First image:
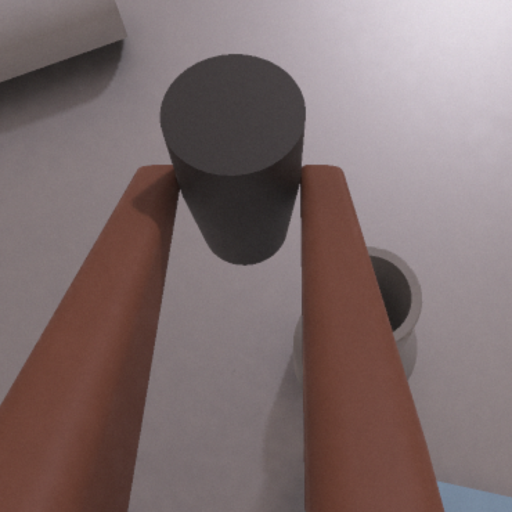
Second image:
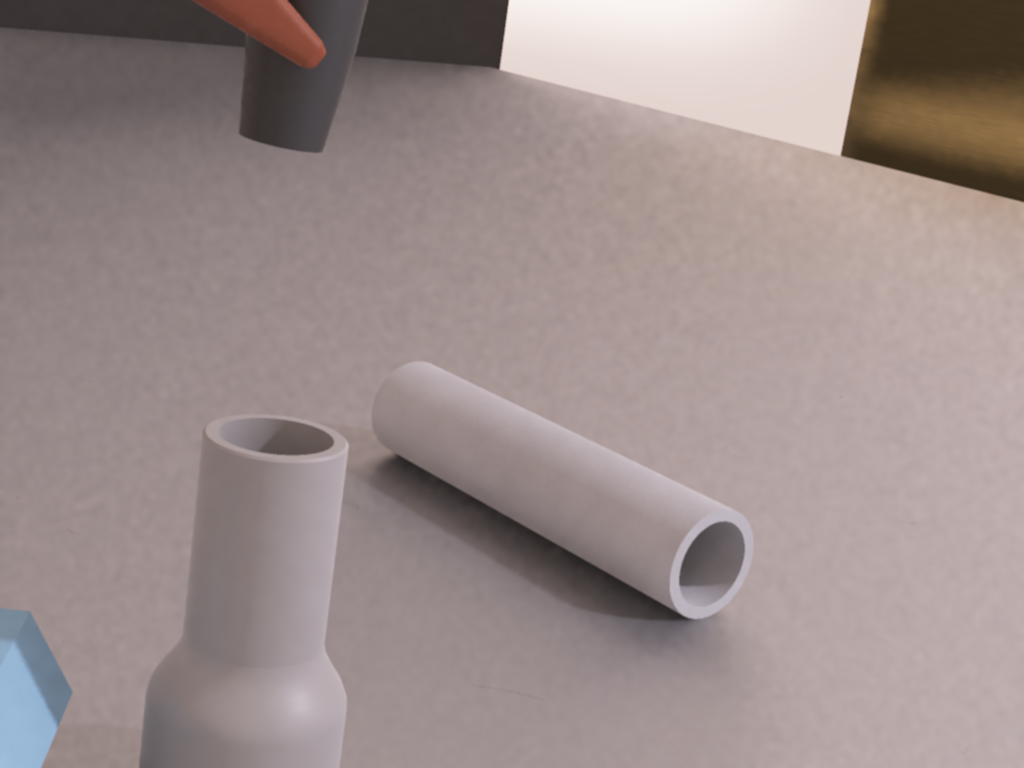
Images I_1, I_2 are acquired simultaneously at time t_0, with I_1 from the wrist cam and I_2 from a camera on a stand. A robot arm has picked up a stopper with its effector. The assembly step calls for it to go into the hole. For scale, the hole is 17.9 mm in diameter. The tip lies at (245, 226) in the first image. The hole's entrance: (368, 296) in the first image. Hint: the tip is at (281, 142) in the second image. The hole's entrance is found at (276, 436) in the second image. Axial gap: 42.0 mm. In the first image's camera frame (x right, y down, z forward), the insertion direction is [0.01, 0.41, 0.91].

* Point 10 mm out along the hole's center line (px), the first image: (372, 281)
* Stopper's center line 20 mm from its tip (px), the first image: (238, 163)
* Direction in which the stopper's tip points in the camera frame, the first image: [0.00, 0.49, 0.87]
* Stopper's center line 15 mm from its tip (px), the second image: (299, 49)
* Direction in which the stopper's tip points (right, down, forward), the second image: [-0.23, 0.94, 0.24]
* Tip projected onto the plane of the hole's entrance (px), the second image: (254, 391)
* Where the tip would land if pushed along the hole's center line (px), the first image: (257, 298)
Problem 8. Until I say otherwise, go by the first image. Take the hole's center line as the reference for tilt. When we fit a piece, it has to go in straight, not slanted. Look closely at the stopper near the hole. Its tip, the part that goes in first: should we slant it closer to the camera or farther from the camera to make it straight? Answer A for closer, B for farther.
B
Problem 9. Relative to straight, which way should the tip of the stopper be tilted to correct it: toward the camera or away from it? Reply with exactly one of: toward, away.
away
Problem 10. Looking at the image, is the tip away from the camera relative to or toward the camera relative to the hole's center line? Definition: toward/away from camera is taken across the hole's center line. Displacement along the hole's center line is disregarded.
Toward
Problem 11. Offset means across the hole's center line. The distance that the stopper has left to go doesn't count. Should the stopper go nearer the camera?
No
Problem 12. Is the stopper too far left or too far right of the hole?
left
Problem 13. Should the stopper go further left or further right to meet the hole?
right
